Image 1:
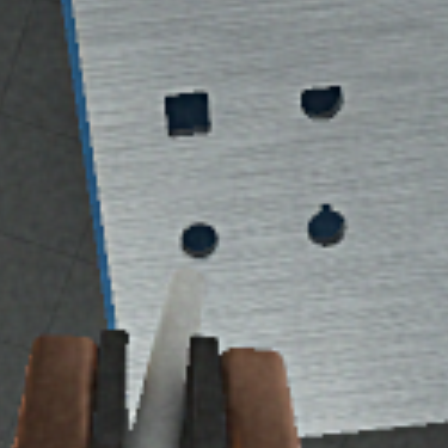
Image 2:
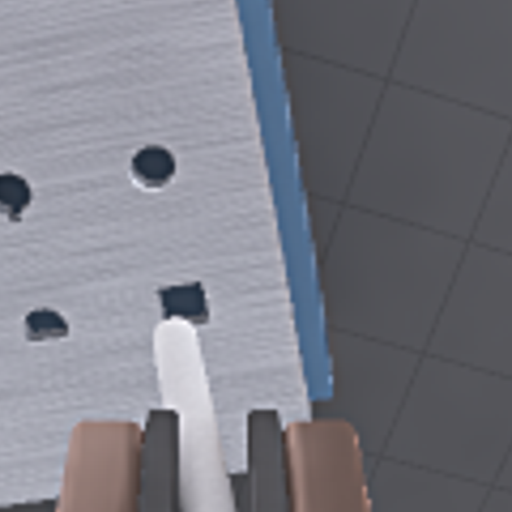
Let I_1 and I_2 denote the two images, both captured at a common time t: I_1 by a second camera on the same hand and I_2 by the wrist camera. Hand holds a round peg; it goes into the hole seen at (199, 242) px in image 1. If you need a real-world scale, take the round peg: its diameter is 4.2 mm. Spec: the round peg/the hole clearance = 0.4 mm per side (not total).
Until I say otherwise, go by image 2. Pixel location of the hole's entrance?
(152, 168)
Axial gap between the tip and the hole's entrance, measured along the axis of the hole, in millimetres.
26.9 mm
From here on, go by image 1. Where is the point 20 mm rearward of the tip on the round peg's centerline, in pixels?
(167, 378)
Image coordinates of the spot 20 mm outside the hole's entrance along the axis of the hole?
(210, 314)
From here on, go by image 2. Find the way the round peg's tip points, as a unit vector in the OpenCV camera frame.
[-0.12, -0.53, 0.84]
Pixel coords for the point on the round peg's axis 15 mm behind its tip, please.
(191, 422)
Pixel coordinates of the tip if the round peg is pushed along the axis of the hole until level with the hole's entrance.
(187, 225)
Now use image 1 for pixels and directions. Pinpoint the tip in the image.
(187, 285)
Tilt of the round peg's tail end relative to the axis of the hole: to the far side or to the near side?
Near side
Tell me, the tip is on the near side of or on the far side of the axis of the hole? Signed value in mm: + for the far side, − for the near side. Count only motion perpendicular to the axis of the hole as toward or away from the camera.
-7.4
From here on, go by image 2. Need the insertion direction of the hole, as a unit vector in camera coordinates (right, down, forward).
[0.03, -0.52, 0.85]
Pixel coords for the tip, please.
(174, 338)
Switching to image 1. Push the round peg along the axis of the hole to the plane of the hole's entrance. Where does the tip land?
(176, 190)
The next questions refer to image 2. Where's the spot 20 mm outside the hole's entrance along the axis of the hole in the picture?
(139, 241)
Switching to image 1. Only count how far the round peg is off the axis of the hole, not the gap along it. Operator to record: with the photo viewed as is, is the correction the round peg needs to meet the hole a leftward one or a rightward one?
Rightward
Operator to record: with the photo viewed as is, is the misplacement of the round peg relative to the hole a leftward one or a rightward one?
Leftward
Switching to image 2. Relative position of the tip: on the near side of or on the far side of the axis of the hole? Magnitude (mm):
6.2 mm to the far side
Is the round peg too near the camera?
No
